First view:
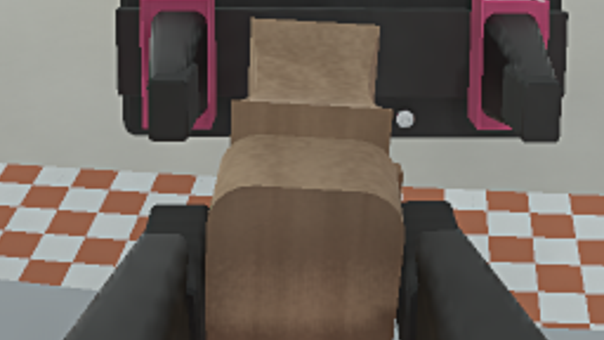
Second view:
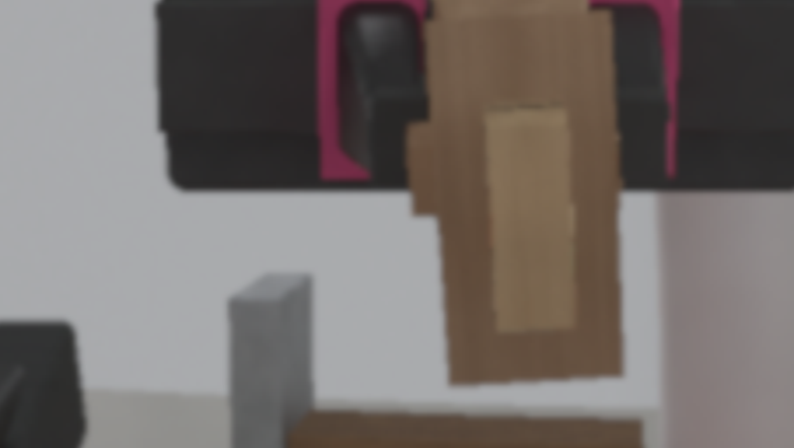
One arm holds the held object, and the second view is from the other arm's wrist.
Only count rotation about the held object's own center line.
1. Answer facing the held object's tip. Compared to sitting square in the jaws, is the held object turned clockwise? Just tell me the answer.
No
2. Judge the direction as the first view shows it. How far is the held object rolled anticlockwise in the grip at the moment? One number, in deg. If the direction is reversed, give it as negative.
-4
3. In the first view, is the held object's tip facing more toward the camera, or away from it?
Away
